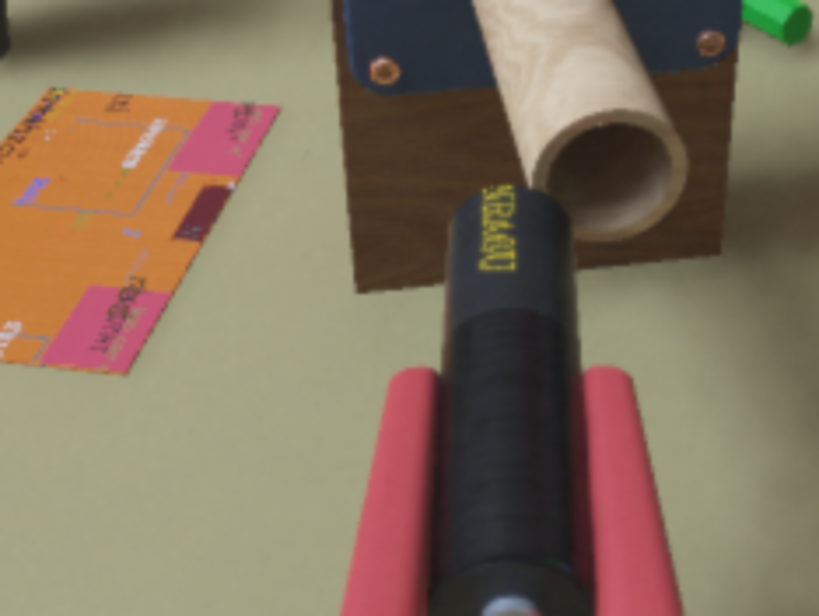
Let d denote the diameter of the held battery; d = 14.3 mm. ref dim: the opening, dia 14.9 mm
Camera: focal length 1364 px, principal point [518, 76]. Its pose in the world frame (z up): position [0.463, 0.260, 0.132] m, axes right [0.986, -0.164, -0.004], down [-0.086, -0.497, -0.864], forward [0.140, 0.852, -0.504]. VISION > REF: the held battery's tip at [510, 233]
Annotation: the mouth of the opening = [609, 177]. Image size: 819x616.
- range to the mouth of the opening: 15.8 cm
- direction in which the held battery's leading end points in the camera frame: [-0.01, -0.54, 0.84]
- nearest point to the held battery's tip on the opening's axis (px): [614, 189]
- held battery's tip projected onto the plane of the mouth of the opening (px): [507, 220]

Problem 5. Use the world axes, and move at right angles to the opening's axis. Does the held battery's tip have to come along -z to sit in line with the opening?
no

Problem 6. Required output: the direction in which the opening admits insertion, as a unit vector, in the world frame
[0.00, 1.00, 0.00]

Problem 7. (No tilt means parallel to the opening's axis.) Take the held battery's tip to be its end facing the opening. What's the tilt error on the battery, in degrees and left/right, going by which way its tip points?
9° right

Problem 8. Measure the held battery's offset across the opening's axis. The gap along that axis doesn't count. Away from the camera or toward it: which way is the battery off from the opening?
away
